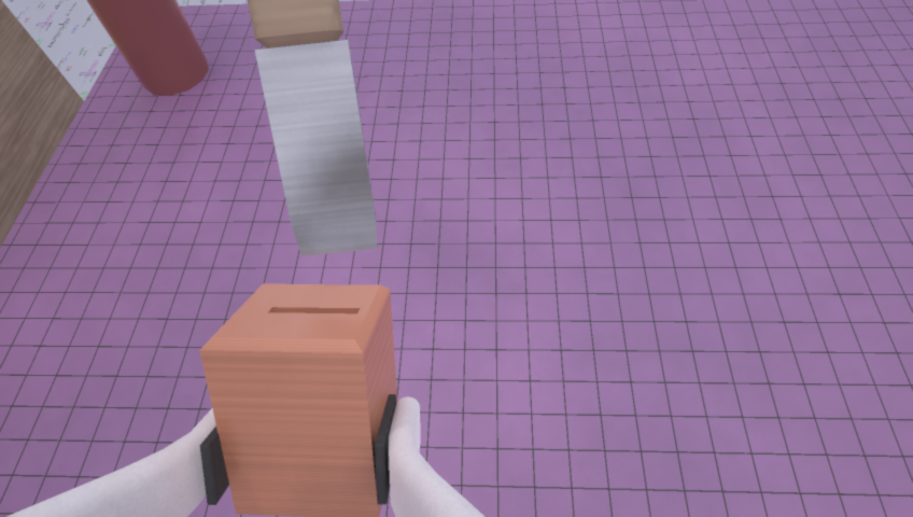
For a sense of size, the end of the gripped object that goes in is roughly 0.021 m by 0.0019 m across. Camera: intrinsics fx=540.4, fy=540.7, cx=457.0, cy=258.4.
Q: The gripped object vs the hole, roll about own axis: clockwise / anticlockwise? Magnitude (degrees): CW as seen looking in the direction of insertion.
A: 5° anticlockwise
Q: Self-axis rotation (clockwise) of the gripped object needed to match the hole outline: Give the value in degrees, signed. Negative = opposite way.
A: 5
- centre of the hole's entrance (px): (314, 310)
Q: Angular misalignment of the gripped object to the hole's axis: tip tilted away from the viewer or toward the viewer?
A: toward
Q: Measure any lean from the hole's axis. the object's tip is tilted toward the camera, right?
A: yes
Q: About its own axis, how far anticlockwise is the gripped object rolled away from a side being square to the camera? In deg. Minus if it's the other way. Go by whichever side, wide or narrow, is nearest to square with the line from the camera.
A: -13
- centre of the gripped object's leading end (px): (339, 251)
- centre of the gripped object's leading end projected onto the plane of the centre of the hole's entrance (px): (343, 289)
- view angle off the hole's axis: 64°
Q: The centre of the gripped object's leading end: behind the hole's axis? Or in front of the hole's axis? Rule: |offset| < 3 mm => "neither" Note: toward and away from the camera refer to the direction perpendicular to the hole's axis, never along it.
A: behind
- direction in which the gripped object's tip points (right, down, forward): [0.10, 0.94, 0.32]
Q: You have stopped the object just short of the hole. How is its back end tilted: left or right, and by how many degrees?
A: Left, 4°
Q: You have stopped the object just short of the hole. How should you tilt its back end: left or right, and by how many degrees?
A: Right, 4°
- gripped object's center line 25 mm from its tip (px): (321, 153)
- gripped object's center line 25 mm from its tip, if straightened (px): (329, 153)
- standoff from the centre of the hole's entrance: 10.7 mm
